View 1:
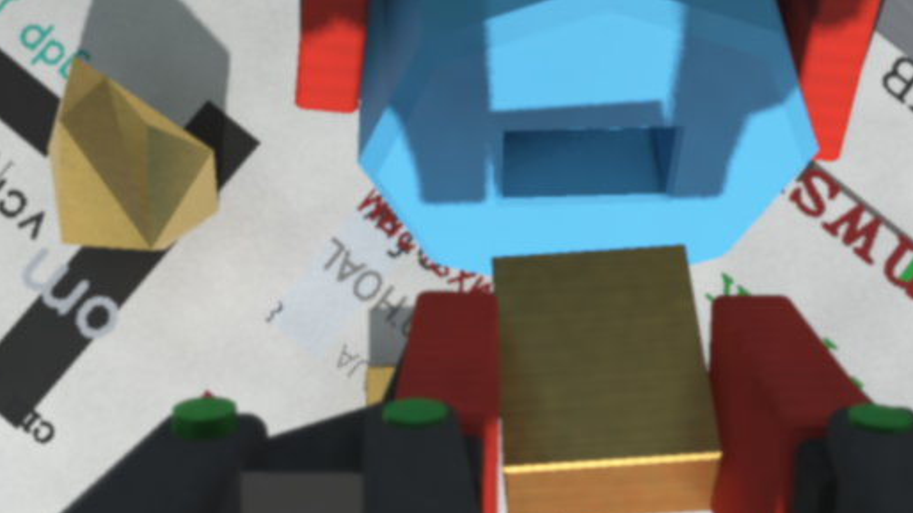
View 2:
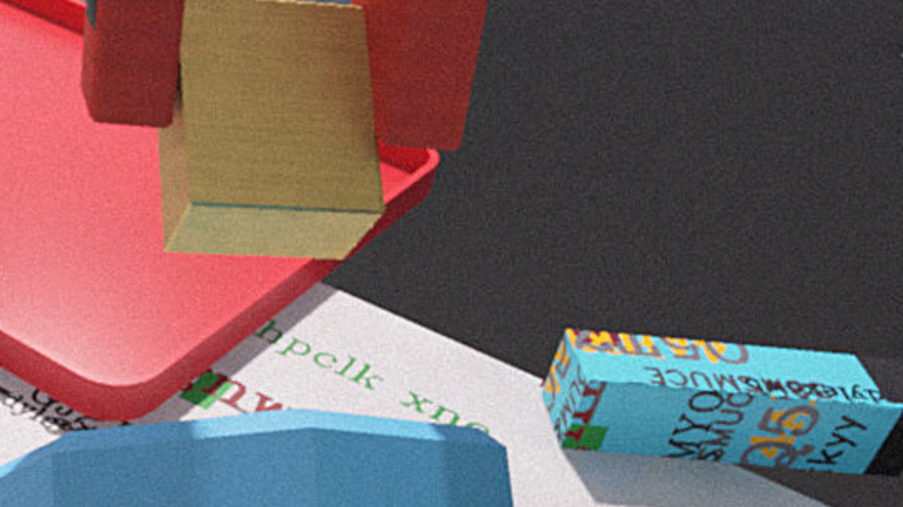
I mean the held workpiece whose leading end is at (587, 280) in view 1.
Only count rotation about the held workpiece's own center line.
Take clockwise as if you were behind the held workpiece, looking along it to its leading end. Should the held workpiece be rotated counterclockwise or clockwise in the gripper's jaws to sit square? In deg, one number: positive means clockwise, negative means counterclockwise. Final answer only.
4
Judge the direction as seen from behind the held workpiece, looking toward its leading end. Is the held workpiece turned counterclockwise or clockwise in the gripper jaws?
counterclockwise
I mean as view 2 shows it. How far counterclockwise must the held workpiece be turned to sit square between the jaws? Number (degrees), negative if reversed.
4
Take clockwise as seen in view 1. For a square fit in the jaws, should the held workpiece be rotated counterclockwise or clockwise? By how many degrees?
clockwise, 4 deg
